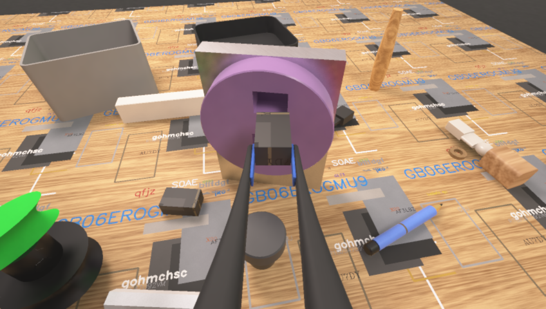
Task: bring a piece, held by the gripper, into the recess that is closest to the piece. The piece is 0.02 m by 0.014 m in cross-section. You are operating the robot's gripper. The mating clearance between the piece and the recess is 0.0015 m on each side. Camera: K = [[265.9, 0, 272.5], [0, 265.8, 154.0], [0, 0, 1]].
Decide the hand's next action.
Tilt the piece's rear end 8 degrees left and 3 degrees away from the camera, pivoting on its leading end. Move the piece 4.3 mm left and 3.8 mm towards the camera. Then slide it straight in.

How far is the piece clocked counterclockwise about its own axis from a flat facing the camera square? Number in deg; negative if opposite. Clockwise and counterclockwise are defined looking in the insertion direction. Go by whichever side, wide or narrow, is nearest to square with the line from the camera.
0
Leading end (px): (272, 120)
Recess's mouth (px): (270, 103)
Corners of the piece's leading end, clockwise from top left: (256, 111), (289, 111), (288, 129), (257, 129)
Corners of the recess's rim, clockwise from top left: (252, 91), (288, 93), (287, 115), (253, 112)
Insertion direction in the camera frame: [0.14, -0.71, 0.69]
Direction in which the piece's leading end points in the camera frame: [0.00, -0.69, 0.72]
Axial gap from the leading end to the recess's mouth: 11.8 mm
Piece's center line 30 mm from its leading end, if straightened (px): (265, 154)
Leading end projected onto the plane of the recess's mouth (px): (275, 109)
